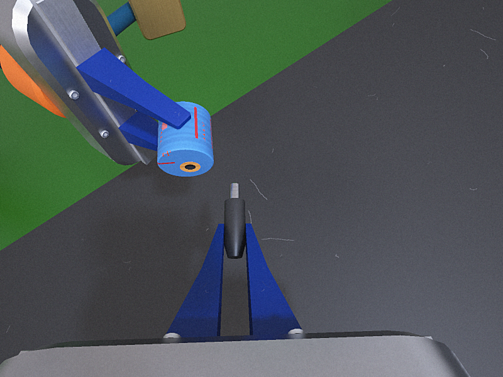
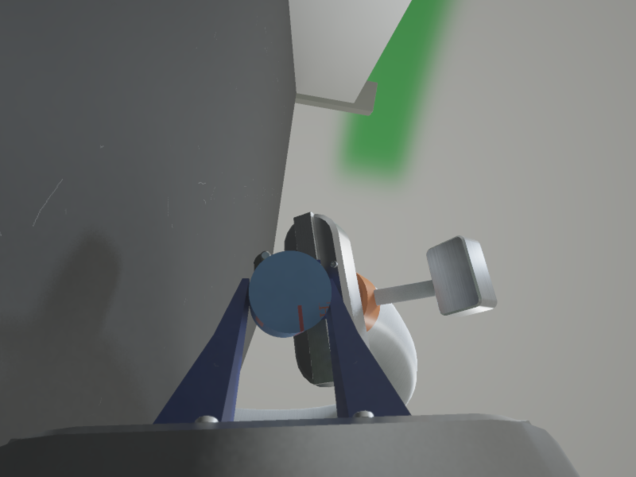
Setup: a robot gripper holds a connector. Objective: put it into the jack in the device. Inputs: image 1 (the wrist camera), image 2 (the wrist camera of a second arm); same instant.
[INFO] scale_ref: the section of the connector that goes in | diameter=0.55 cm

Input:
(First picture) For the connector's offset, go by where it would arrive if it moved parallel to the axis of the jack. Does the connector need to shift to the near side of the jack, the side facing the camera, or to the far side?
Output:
near
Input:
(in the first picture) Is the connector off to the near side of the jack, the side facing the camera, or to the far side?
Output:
far
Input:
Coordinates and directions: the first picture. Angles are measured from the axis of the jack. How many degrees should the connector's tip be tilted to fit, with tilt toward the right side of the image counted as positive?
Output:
-5°
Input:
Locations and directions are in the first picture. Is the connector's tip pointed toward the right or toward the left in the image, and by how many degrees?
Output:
Toward the right, 5°
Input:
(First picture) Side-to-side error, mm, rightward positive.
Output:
24.3 mm
